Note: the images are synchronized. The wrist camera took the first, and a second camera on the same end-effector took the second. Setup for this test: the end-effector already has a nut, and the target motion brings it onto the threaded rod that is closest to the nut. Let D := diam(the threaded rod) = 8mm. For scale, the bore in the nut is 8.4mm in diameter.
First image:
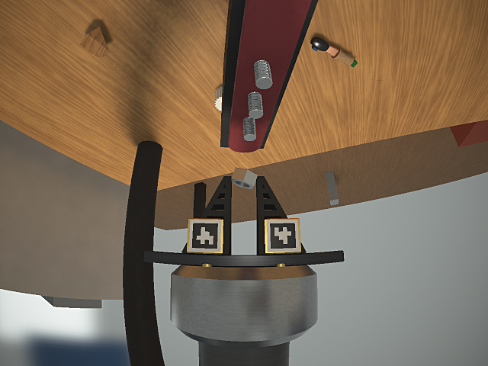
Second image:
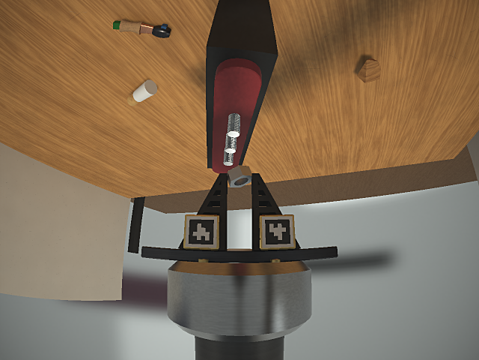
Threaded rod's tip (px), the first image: [250, 137]
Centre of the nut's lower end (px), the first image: [245, 173]
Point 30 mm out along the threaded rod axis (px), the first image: [252, 182]
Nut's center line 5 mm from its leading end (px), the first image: [243, 181]
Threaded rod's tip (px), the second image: [233, 134]
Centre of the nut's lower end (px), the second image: [237, 171]
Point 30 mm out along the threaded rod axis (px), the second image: [231, 179]
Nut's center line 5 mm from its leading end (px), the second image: [240, 179]
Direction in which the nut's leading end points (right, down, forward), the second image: [-0.32, -0.85, 0.43]
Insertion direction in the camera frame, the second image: [0.03, -0.94, 0.35]
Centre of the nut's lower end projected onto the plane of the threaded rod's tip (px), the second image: [239, 135]
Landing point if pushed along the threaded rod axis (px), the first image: [244, 136]

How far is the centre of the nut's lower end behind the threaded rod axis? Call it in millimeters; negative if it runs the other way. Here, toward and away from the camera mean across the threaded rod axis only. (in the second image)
+1.2

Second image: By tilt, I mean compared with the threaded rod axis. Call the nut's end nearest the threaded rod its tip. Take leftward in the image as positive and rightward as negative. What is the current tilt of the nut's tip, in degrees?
20°

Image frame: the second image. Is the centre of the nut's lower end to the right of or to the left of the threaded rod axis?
Right

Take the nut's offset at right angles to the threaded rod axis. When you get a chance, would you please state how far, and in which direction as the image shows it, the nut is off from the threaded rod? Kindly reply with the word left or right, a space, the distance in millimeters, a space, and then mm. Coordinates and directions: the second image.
right 3.5 mm

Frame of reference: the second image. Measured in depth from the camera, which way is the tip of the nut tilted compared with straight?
Away from the camera

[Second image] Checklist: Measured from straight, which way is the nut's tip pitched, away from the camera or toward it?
The tip is pitched 7° away from the camera.
